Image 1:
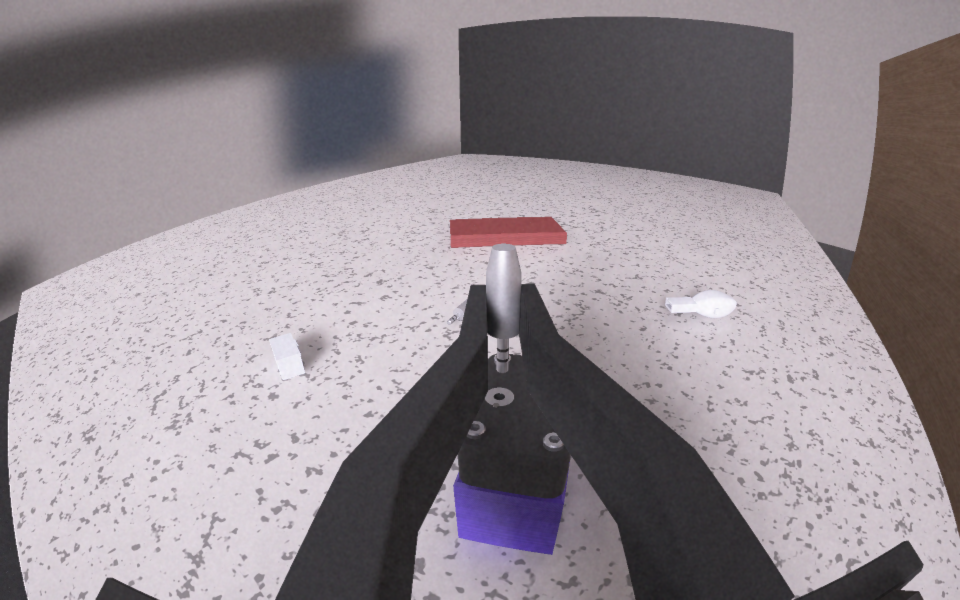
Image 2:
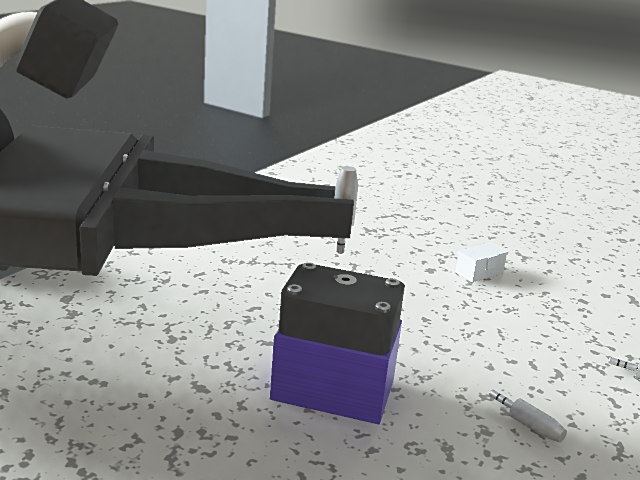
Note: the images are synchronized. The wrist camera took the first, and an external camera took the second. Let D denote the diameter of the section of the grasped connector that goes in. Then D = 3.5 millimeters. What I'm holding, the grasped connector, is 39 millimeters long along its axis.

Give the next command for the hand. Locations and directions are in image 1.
Move the grasped connector 0.9 mm left and 3.7 mm to the far side. Then slide it straight in.
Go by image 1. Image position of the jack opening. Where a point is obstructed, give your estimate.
(499, 396)
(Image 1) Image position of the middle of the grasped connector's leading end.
(502, 370)
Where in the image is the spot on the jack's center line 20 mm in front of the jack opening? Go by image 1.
(500, 344)
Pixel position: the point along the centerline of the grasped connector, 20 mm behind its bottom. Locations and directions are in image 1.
(503, 311)
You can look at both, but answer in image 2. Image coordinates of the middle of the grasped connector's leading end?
(340, 252)
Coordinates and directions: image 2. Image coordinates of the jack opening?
(345, 279)
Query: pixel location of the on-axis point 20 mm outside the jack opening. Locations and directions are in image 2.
(350, 238)
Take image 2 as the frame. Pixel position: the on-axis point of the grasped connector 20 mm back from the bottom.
(344, 210)
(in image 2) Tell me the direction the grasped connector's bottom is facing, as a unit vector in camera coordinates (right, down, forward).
[-0.08, 0.91, 0.41]
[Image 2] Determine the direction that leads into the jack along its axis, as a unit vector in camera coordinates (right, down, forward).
[-0.08, 0.91, 0.41]
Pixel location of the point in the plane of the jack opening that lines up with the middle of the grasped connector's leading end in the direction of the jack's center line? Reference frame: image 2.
(337, 279)
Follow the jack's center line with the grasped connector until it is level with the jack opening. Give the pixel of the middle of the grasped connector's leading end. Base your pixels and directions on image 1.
(501, 404)
